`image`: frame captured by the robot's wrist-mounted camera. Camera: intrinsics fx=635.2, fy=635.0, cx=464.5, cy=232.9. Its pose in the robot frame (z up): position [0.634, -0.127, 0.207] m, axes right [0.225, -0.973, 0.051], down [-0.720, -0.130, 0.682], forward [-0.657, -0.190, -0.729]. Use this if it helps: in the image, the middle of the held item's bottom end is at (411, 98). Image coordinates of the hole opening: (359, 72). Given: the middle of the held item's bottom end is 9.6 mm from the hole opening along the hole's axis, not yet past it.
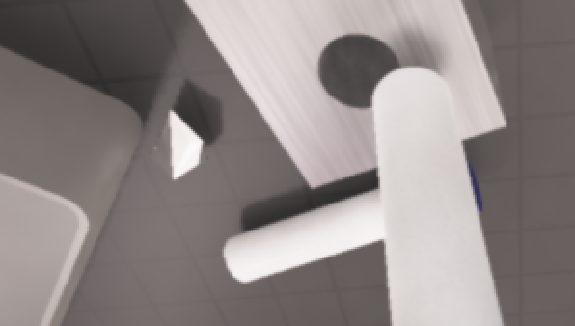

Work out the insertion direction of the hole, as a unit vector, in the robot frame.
[0.00, 0.00, -1.00]
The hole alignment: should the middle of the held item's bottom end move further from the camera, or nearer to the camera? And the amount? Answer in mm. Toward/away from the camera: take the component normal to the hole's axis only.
0.3 mm nearer
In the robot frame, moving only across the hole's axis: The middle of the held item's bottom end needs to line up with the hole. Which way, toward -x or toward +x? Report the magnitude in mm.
0.7 mm -x
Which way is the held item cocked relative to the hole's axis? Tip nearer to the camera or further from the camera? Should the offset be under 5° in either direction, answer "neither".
neither
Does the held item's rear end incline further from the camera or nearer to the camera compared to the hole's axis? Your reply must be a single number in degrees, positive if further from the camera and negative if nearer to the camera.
3.8
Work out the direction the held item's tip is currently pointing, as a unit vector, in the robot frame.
[0.06, 0.11, -0.99]
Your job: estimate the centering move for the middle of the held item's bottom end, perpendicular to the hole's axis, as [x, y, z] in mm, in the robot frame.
[-0.7, 13.7, 0.0]
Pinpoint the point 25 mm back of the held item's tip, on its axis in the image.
(422, 163)
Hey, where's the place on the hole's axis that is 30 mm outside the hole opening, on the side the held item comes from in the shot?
(350, 138)
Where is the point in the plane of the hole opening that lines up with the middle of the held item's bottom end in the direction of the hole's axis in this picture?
(412, 79)
